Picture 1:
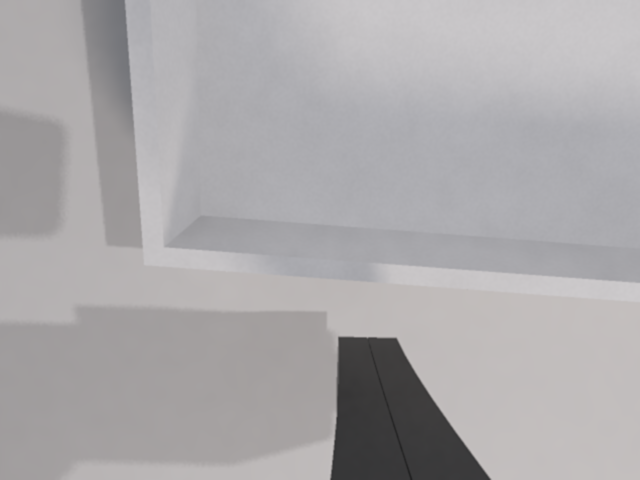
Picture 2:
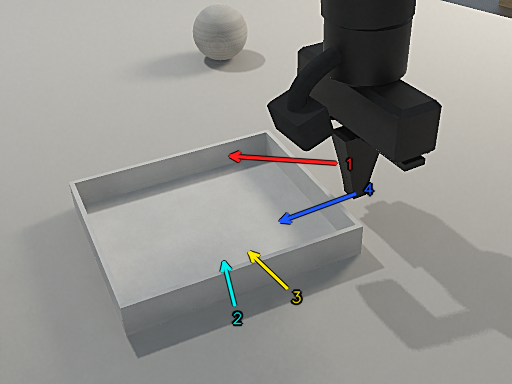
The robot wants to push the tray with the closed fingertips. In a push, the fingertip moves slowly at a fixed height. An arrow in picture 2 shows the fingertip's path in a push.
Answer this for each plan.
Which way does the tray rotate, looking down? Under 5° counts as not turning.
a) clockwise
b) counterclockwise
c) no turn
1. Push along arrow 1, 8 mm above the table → b
